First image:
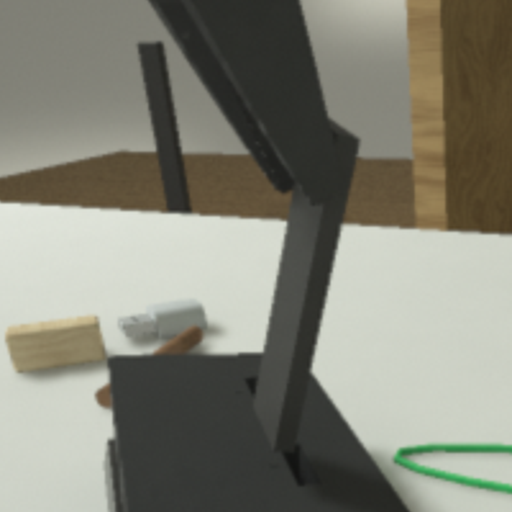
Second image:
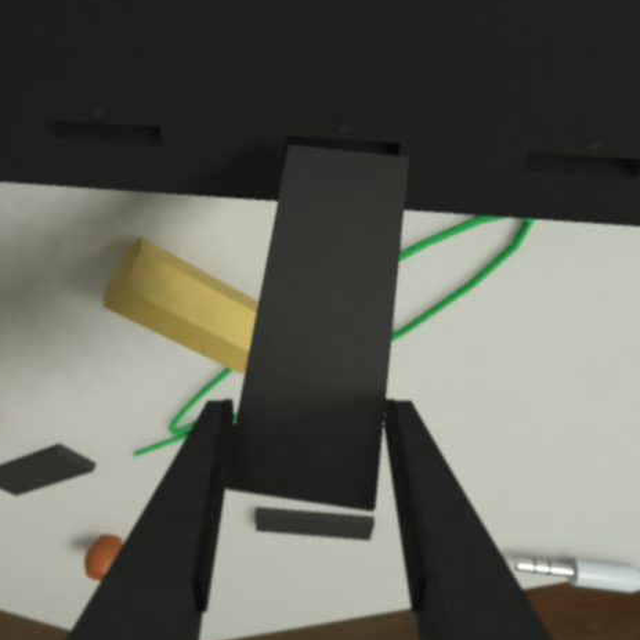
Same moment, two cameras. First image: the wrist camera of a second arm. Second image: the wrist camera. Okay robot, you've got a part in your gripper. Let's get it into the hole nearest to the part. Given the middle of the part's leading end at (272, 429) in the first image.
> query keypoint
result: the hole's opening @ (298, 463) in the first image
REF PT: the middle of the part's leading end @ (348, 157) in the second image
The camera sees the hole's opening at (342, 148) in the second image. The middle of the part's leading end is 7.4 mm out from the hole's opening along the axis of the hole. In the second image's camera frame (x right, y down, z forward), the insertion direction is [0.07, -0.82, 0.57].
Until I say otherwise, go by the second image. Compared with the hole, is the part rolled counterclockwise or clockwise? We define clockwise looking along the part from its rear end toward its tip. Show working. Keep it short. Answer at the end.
Across its tip, its midline runs from (289, 150) to (407, 163)
Matched to the hole, that would run from (289, 149) to (407, 164)
So it's rolled about 2° counterclockwise
So: counterclockwise

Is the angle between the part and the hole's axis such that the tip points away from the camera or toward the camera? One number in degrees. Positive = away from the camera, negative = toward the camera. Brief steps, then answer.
If it were straight, the part would be seen about 45° from end-on
It's seen about 55° from end-on
Its rear end leans 55 - 45 = 10° away from the camera, so its tip points toward the camera
So: -10

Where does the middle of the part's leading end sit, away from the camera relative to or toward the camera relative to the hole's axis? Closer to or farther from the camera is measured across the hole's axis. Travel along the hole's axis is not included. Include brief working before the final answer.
The second image: tip at (348, 157), hole at (342, 148)
The first image: tip at (272, 429), hole at (298, 463)
Let g be the gap along the axis, d the offset away from the second image's camera, and s the offset to the right in the second image
s ≈ 1.2 mm
In the second image it looks 1.3 mm out along the axis: 0.7 g + 0.72 d = 1.3
In the first image it looks -5.5 mm across the axis (right is positive): 0.97 d - 0.24 s = -5.5
Solving: g = 7.4 mm, d = -5.4 mm
So: toward

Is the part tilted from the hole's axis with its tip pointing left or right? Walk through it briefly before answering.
Tip at (348, 157)
50 mm back along its center line: (306, 446)
If it were straight, that would be at (333, 432)
The difference has a component of 27.0 px left
At about 7.35 px/mm, that's 27.0 / 7.35 = 3.7 mm
Its rear end leans asin(3.7 / 50) = 4° that way, so its tip points right
So: right

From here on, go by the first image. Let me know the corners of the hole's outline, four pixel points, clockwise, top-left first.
(277, 444), (299, 443), (322, 484), (298, 486)

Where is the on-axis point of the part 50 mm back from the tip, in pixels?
(324, 169)

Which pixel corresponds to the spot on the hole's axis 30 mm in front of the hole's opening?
(301, 318)

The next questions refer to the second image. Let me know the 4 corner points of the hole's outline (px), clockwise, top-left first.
(284, 135), (401, 143), (398, 162), (284, 154)

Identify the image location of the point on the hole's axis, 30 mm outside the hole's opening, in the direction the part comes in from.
(334, 281)

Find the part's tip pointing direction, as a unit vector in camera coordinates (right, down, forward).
[0.14, -0.90, 0.42]

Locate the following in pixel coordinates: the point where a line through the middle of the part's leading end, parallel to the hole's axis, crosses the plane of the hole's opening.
(349, 127)

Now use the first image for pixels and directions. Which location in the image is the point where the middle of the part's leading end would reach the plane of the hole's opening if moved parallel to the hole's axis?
(272, 463)
